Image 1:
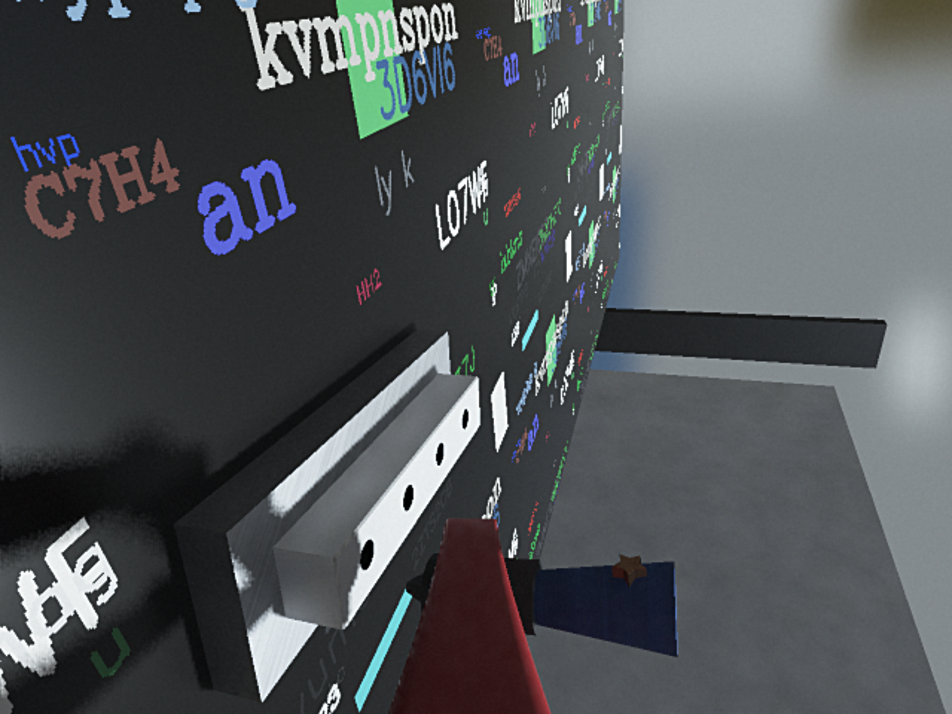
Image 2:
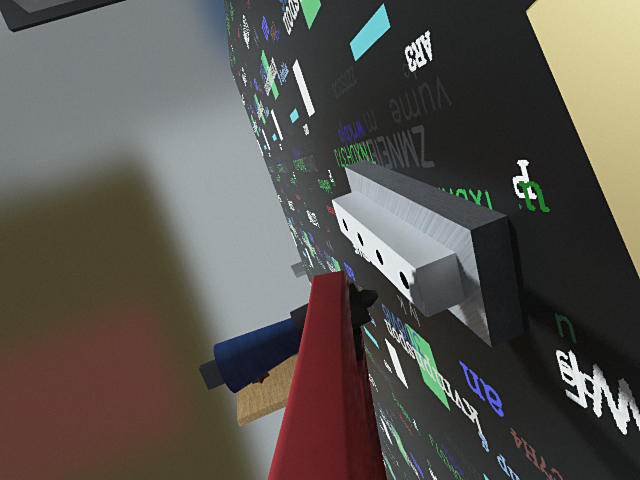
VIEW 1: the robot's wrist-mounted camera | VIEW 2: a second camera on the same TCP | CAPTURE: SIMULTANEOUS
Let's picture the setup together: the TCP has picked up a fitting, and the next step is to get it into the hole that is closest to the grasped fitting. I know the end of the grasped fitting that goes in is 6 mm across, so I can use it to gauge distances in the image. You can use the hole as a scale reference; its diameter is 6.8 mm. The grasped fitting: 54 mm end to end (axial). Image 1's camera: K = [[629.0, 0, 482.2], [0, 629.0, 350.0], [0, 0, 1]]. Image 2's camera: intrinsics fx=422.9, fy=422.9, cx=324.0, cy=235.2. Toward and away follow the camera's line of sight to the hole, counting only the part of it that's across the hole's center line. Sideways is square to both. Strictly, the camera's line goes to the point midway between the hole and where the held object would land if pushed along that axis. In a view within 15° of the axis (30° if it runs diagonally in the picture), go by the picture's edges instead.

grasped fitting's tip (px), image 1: (408, 586)
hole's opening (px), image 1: (367, 554)
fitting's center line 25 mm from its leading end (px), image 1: (523, 595)
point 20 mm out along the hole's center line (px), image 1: (452, 569)
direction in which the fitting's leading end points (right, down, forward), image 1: [-0.96, 0.04, 0.29]
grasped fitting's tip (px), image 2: (376, 293)
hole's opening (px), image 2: (404, 280)
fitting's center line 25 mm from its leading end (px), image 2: (308, 327)
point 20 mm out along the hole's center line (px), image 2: (350, 302)
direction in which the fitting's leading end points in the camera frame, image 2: [0.90, -0.43, 0.08]
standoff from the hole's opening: 12 mm
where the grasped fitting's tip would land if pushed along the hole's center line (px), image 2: (408, 280)
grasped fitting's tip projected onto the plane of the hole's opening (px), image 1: (358, 577)

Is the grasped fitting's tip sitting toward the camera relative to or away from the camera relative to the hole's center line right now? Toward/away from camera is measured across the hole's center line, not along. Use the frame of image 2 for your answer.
toward

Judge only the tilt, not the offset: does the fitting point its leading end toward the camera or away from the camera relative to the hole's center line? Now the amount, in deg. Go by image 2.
toward, 4.0 deg

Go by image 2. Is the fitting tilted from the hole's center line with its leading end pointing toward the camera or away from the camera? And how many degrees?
toward, 4.0 deg

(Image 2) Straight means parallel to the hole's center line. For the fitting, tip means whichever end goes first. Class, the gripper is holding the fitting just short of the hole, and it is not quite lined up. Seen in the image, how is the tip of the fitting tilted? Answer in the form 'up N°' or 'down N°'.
up 4.0°

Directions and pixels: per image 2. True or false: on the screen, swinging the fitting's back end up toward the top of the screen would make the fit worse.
False
